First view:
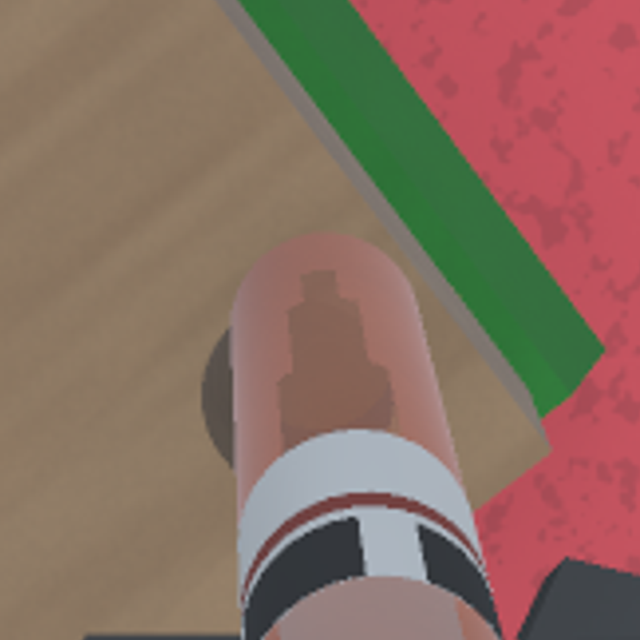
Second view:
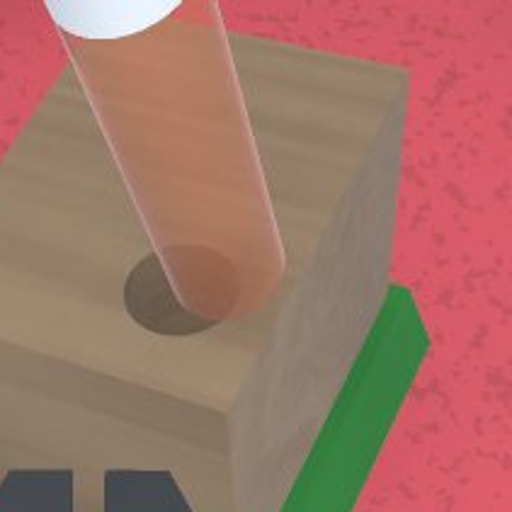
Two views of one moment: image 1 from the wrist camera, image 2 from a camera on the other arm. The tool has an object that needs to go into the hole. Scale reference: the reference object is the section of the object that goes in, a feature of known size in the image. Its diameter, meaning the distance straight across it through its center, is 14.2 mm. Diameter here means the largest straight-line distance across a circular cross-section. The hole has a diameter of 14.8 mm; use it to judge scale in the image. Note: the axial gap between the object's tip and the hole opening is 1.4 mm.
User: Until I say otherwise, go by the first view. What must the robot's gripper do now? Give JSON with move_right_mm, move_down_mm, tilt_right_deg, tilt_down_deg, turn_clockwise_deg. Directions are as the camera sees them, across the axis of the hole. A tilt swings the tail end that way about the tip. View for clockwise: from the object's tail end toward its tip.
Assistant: {"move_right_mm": -2.2, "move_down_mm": 5.7, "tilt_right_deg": -4, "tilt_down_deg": -11, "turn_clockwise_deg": 0}
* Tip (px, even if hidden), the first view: x=324, y=323
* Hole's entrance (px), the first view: x=297, y=398
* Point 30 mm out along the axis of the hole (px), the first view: x=280, y=445
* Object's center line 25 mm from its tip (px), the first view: x=339, y=424
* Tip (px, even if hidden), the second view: x=228, y=273
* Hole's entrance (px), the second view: x=181, y=288
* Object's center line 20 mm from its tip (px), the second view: x=194, y=174
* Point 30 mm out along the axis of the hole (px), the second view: x=155, y=96
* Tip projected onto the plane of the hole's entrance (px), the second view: x=229, y=281
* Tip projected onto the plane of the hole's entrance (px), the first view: x=325, y=322
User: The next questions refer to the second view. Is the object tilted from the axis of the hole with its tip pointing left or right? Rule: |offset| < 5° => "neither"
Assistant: Right
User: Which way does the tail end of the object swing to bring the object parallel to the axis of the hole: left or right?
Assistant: Right
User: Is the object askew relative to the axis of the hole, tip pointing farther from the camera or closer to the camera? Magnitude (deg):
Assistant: 8° farther
